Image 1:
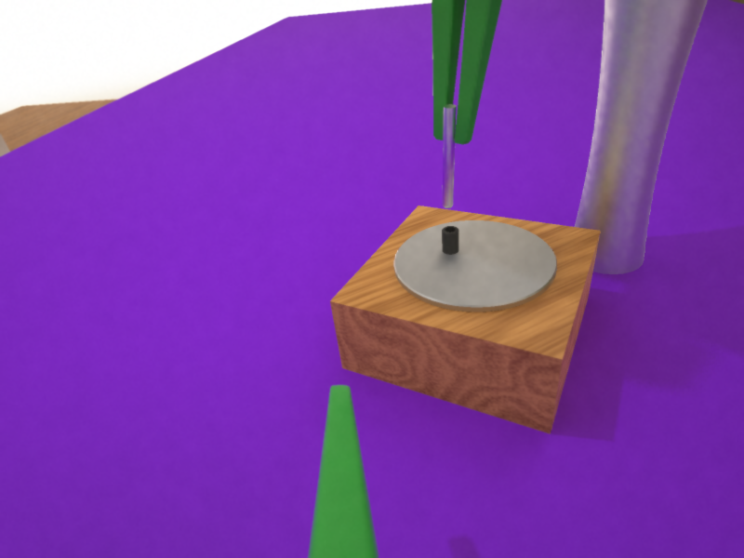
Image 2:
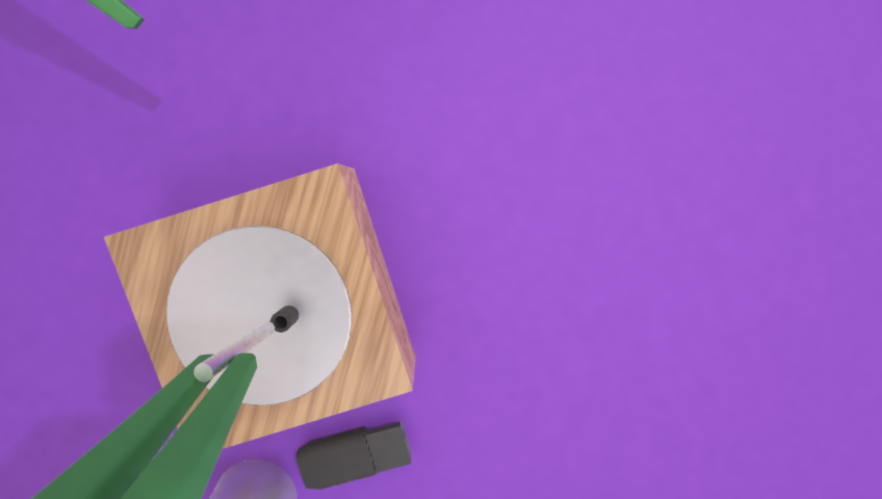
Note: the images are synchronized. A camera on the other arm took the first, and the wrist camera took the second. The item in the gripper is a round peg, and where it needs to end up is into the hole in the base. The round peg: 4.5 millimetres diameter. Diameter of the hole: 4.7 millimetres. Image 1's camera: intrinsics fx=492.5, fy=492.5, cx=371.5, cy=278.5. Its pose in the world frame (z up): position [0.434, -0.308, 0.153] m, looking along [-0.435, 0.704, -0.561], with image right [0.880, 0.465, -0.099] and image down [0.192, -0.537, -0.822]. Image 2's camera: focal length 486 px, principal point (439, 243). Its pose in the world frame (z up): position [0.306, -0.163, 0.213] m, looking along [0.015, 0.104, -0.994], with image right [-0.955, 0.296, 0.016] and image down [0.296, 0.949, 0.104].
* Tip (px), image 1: (447, 207)
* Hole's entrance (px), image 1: (450, 229)
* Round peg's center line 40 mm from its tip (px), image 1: (449, 108)
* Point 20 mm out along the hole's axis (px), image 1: (449, 185)
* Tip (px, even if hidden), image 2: (269, 327)
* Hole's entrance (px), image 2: (280, 322)
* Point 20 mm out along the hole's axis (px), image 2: (259, 340)
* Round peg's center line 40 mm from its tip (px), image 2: (205, 371)
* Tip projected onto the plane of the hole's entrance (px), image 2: (280, 318)
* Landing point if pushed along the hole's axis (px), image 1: (448, 230)

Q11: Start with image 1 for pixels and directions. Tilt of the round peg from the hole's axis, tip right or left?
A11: Left

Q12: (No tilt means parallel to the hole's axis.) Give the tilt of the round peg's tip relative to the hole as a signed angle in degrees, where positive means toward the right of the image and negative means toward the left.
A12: -1.7°

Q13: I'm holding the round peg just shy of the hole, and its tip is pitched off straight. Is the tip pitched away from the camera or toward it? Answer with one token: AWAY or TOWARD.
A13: AWAY

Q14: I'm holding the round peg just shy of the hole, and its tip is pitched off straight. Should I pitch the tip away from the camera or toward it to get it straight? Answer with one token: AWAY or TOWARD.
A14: TOWARD

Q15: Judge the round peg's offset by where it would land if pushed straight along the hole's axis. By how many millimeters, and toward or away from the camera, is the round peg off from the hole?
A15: 1.1 mm toward the camera.

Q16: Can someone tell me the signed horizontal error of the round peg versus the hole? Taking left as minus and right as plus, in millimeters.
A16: -1.0 mm

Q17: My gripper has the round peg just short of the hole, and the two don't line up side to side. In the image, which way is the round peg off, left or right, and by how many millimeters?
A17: Left, 1.0 mm

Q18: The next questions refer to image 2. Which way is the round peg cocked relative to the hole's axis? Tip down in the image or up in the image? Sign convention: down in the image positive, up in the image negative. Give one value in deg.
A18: 0.8

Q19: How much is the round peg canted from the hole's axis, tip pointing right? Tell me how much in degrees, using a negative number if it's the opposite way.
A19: 2.8

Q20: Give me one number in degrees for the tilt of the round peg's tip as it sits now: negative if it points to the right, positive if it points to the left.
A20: -2.8°
